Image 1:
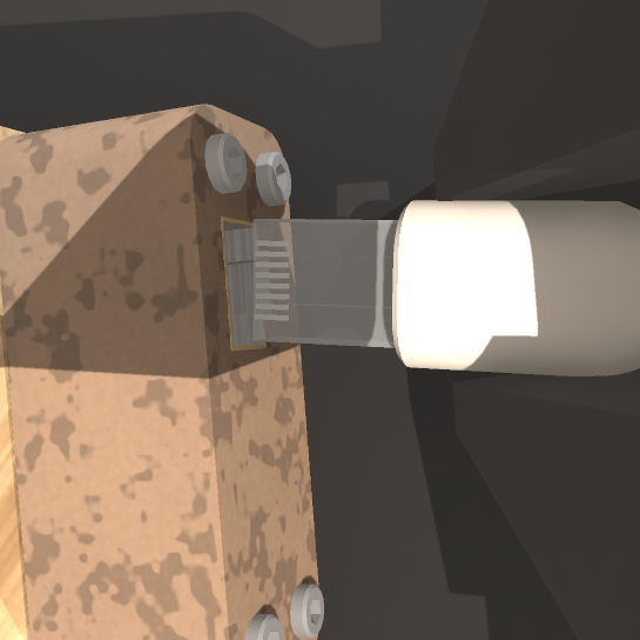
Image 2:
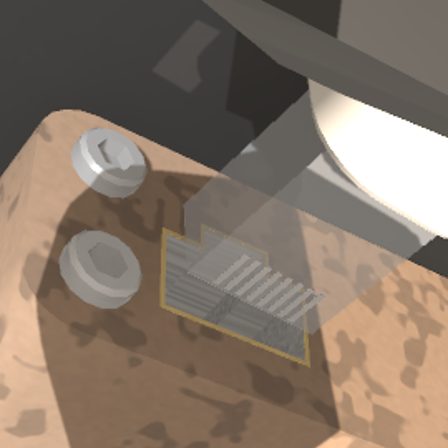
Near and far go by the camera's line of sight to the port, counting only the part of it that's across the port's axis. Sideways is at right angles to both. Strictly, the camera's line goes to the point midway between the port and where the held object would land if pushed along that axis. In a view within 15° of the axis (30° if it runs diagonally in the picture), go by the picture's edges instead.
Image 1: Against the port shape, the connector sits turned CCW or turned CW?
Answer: CCW

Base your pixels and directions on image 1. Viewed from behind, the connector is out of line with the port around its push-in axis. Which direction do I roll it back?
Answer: Clockwise

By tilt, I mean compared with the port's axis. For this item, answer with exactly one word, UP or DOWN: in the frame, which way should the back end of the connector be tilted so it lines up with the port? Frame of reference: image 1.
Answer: UP

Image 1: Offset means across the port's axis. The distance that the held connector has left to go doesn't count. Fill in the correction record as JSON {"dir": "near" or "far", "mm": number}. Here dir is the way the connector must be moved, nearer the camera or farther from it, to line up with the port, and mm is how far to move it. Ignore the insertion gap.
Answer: {"dir": "near", "mm": 0.9}

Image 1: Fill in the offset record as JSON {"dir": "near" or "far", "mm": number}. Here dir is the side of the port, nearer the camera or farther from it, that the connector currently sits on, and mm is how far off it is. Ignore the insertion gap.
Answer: {"dir": "far", "mm": 0.9}
